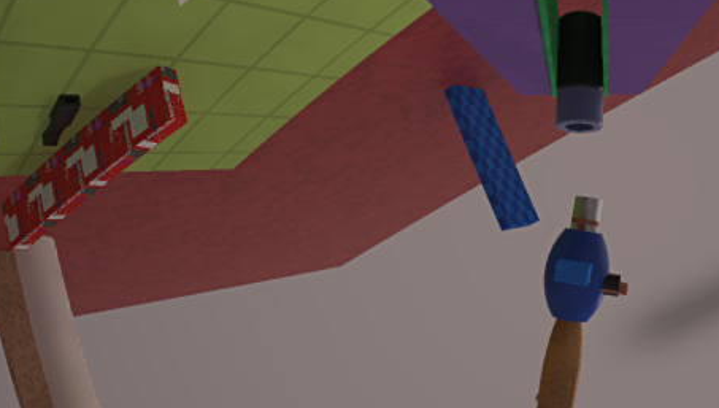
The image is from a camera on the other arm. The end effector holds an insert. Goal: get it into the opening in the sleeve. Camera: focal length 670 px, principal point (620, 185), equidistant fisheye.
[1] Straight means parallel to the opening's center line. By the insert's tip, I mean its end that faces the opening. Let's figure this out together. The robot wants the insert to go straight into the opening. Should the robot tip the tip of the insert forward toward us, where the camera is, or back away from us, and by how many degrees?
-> Back away from us, 7 degrees.

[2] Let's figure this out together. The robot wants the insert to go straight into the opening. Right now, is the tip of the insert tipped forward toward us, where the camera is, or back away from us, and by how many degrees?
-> Forward toward us, 7 degrees.

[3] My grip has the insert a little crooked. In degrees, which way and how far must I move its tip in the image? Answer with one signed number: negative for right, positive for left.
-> 9°

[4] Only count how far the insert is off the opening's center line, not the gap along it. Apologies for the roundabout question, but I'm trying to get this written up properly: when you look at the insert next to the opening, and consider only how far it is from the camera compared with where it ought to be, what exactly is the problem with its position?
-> It's too close to the camera

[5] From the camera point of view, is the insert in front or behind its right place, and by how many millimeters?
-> In front, 7.7 mm

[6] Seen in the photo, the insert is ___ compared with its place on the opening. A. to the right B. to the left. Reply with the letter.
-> A

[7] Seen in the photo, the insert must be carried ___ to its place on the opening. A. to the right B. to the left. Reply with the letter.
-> B
